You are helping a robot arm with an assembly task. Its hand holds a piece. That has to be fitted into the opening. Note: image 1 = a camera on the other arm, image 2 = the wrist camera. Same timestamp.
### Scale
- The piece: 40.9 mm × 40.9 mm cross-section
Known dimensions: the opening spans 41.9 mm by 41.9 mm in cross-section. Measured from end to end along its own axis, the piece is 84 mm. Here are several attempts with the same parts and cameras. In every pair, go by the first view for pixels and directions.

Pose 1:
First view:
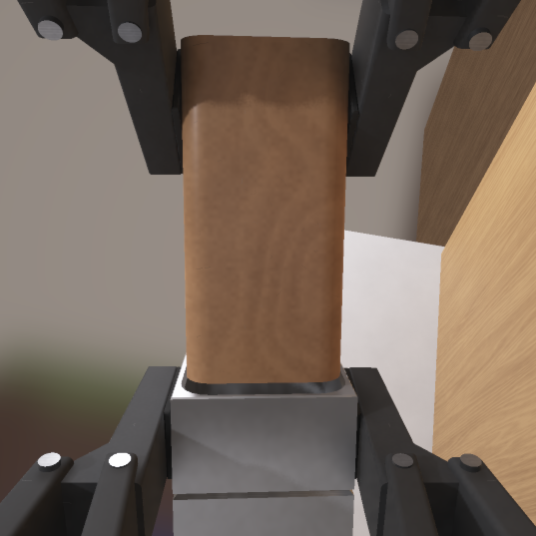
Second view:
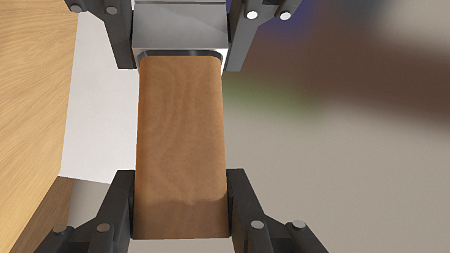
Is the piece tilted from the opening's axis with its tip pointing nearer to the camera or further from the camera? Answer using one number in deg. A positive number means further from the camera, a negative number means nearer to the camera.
0
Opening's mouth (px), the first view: [262, 364]
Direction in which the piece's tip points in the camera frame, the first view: [-0.01, 0.99, 0.17]

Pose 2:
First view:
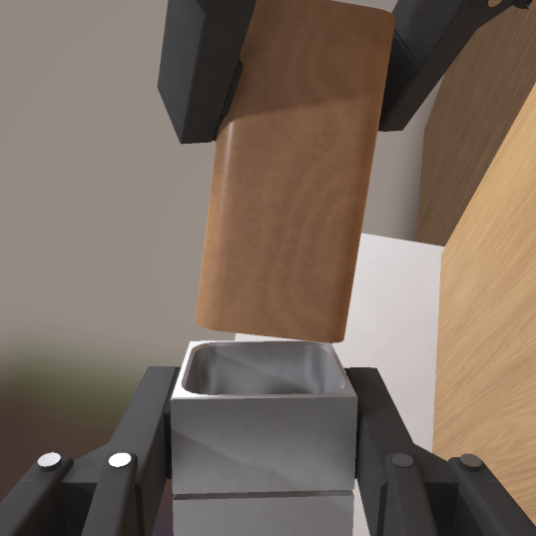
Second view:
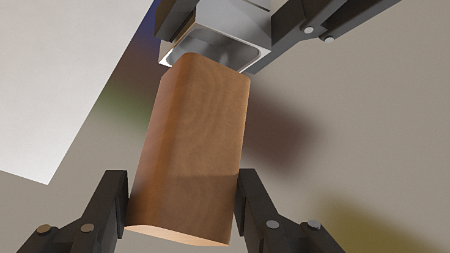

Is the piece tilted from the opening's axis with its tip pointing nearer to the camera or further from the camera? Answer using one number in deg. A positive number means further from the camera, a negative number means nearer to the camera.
0
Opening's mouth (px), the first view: [262, 364]
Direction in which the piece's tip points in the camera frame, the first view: [-0.14, 0.98, 0.15]

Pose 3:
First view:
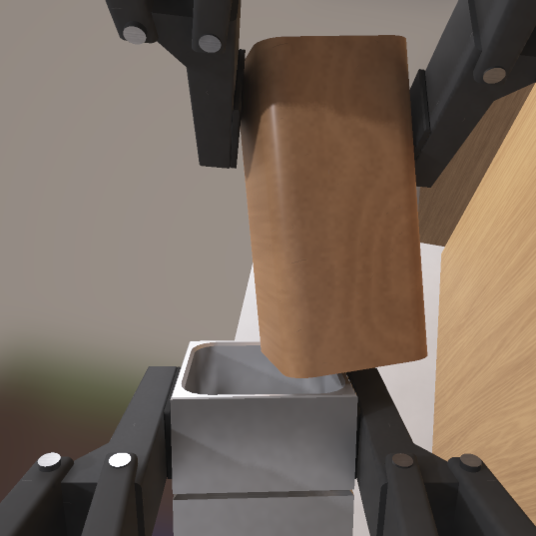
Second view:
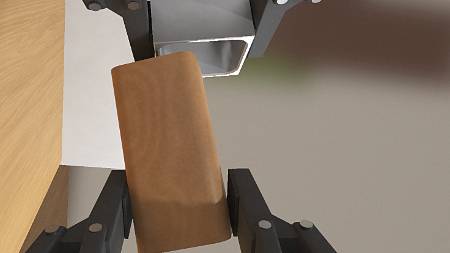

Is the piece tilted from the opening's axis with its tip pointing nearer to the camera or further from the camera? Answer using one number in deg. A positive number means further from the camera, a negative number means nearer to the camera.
-4
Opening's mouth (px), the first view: [262, 364]
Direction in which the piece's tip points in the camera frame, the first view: [0.09, 0.99, 0.09]

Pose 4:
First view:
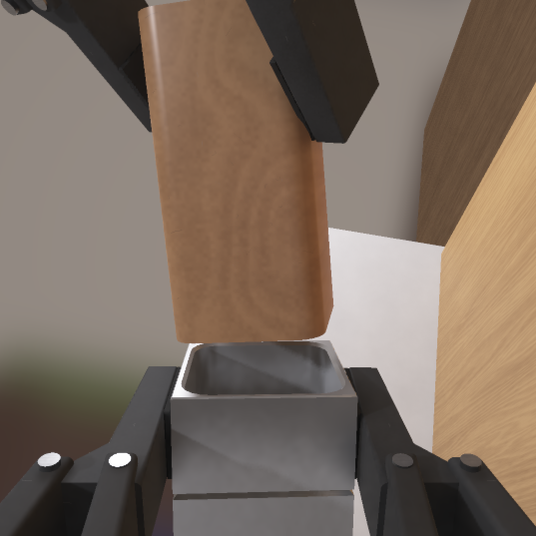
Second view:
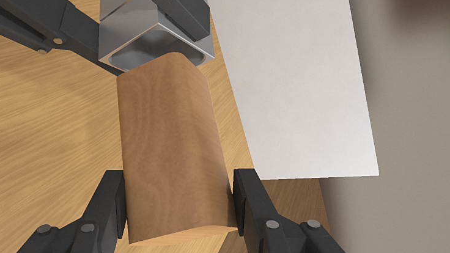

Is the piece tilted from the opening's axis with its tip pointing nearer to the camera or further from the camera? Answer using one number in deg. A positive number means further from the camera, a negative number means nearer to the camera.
0
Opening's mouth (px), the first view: [262, 364]
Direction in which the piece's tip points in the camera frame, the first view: [0.08, 0.98, 0.16]

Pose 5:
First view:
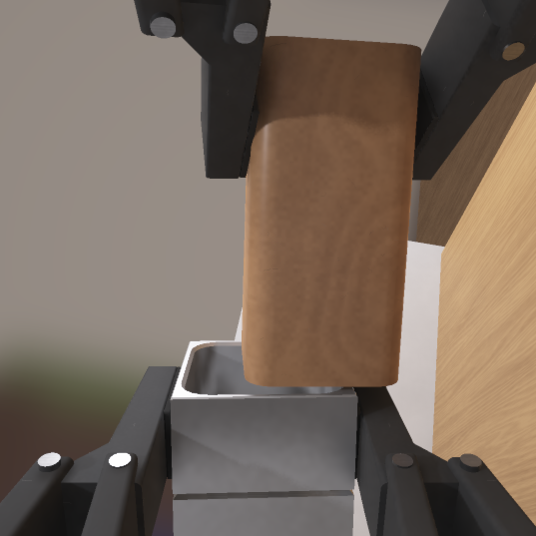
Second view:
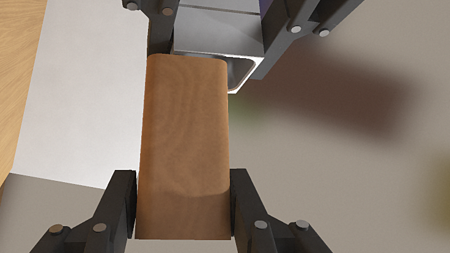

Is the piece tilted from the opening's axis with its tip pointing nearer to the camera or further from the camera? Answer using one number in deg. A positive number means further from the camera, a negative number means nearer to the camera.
-1
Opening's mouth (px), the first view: [262, 364]
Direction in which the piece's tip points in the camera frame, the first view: [-0.04, 0.99, 0.15]
